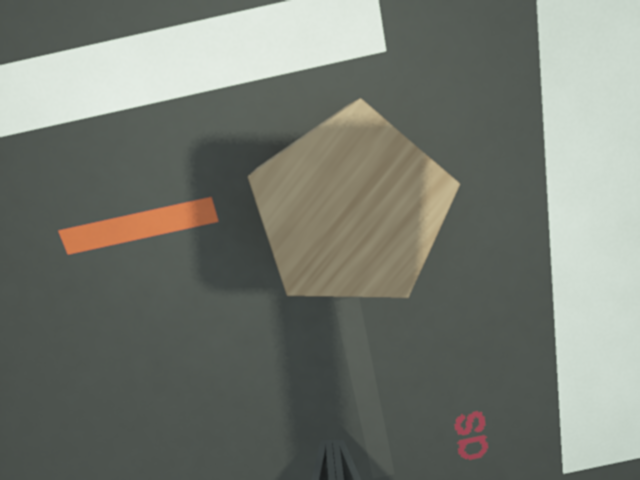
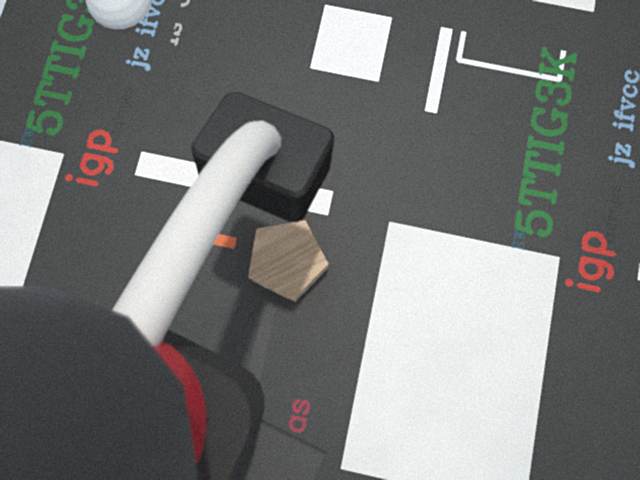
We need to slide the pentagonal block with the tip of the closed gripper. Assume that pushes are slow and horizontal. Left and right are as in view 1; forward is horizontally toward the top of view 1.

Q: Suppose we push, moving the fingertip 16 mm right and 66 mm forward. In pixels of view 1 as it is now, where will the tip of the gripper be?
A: (396, 235)

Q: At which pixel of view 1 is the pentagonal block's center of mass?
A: (348, 205)

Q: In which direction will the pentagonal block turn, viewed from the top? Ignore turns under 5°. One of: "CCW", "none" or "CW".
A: CCW
